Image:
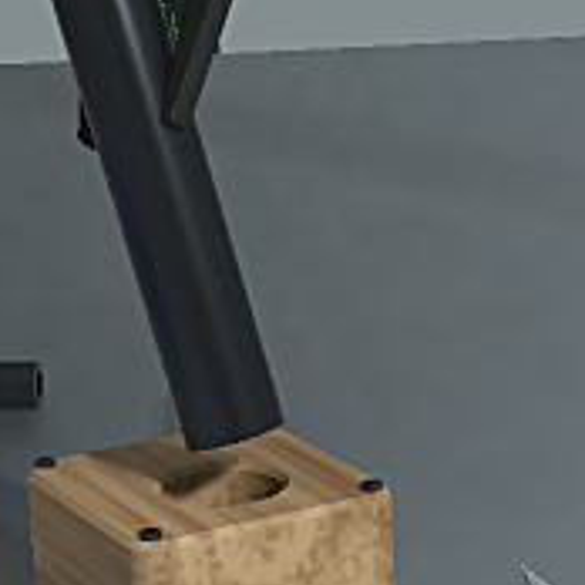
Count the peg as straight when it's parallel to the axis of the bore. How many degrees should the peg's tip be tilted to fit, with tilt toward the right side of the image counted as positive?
-13°
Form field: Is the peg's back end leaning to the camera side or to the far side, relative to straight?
The back end leans 8° to the far side.
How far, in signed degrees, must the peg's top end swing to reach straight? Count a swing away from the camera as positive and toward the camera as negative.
-8°
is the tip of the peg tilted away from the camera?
no
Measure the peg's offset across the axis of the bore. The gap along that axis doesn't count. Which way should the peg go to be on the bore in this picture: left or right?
left
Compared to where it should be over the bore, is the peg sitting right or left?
right
